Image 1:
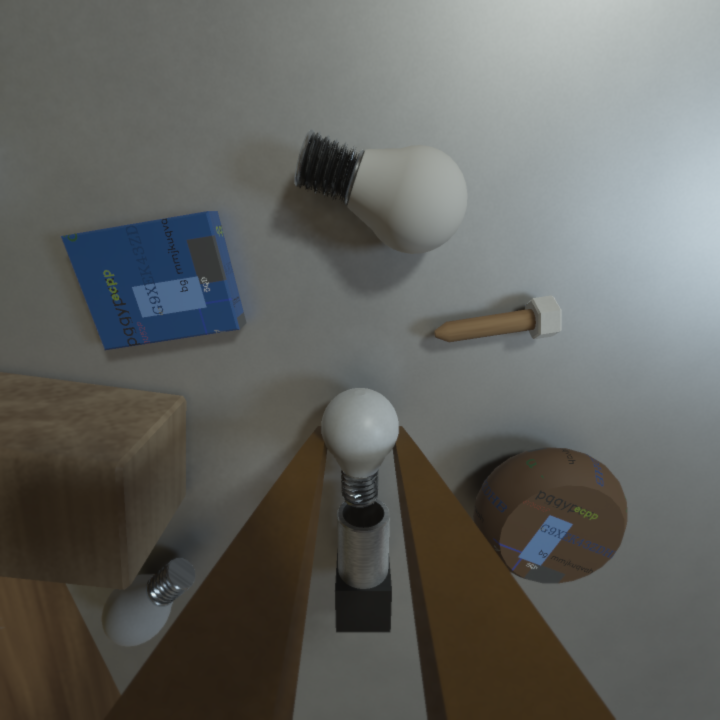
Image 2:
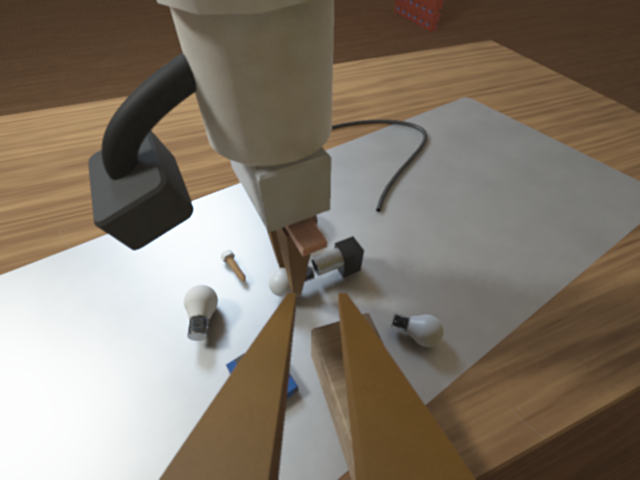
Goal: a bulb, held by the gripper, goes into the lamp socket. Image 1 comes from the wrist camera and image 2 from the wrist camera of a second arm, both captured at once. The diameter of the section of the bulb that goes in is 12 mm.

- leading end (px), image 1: (359, 495)
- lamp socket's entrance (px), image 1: (363, 512)
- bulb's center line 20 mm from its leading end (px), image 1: (359, 443)
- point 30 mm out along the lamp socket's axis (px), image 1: (363, 428)
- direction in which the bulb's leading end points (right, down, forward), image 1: [0.00, 0.92, 0.40]
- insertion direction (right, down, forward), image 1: [0.00, 0.94, 0.34]
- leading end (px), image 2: (312, 272)
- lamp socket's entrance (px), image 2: (315, 266)
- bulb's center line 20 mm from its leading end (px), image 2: (289, 280)
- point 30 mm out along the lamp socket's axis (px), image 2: (281, 280)
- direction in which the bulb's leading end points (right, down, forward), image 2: [0.89, -0.28, 0.35]
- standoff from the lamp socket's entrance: 3 mm
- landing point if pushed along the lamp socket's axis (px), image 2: (315, 270)
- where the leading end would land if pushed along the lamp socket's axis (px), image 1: (359, 503)

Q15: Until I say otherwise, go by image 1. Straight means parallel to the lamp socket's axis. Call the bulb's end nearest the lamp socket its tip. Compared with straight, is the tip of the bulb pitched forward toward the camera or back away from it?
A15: The tip is pitched back away from the camera.

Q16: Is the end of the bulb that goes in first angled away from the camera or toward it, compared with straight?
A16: away

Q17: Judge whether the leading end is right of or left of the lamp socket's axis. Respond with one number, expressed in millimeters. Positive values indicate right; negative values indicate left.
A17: -1

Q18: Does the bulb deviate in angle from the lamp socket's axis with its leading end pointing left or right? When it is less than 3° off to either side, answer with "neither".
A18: neither

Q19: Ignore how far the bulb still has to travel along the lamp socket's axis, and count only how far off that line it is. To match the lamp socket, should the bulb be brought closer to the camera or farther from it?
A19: Closer
